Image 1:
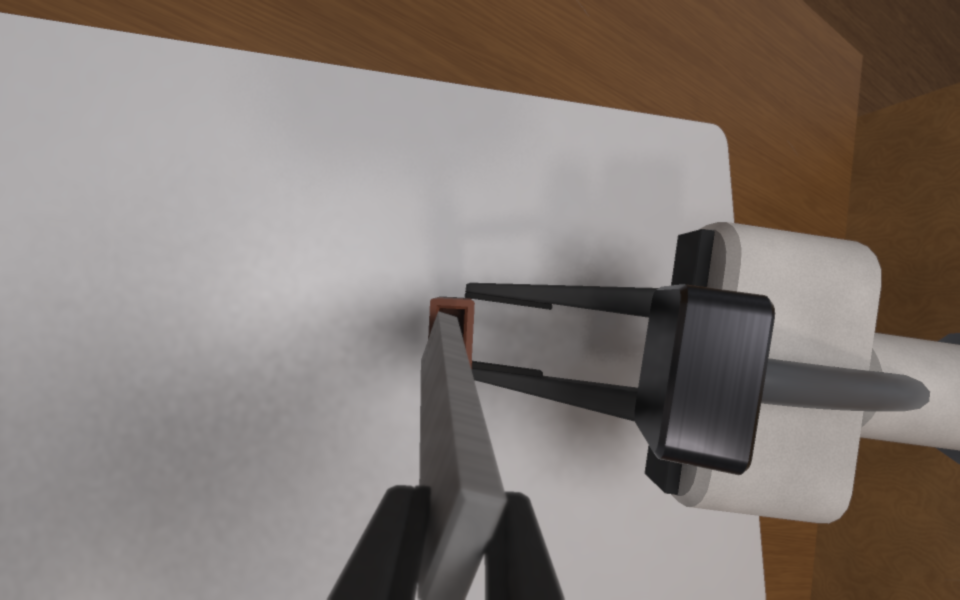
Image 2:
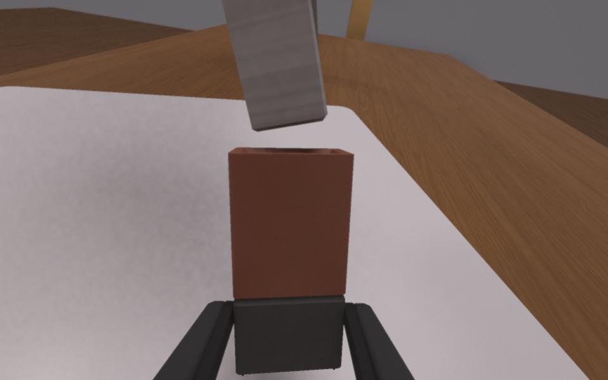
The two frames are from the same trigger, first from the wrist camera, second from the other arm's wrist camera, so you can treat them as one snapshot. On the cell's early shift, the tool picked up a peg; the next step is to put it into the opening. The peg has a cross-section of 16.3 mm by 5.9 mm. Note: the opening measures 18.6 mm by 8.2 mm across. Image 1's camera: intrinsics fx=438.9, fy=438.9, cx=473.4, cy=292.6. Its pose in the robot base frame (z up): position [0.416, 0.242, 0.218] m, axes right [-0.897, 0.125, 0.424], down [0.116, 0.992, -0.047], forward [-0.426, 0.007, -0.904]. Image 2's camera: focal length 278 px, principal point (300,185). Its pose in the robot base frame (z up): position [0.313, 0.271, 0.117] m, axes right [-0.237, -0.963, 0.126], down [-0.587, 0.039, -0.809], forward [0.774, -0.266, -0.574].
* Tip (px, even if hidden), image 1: (438,338)
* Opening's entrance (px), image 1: (450,337)
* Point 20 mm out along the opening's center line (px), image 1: (448,345)
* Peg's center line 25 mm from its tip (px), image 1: (442,370)
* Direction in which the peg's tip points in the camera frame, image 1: [-0.11, -0.22, 0.97]
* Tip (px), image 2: (291,125)
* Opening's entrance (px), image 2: (290,150)
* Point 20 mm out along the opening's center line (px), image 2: (291,50)
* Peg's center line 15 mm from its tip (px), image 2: (277,52)
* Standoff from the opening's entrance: 5.4 mm
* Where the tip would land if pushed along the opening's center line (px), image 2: (290,149)
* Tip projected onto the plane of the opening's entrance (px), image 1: (439,336)
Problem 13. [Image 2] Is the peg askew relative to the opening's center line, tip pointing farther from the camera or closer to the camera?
Farther
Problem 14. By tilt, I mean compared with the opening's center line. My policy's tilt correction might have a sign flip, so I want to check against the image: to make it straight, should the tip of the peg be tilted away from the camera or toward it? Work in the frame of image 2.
The tip should be tilted toward the camera.
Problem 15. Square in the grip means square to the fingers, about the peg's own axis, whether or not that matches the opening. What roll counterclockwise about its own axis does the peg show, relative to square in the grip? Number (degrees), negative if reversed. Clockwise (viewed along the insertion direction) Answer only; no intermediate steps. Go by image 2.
-16.9
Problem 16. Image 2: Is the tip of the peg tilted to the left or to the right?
The tip is tilted to the right.
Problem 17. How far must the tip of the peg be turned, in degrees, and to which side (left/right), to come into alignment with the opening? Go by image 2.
11.8 degrees, left
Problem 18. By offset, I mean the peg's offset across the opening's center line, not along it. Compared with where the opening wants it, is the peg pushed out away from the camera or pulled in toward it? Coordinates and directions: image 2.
Pushed out
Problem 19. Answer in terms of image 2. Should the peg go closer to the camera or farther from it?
Closer
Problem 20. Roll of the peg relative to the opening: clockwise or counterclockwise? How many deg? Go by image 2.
16.1° clockwise
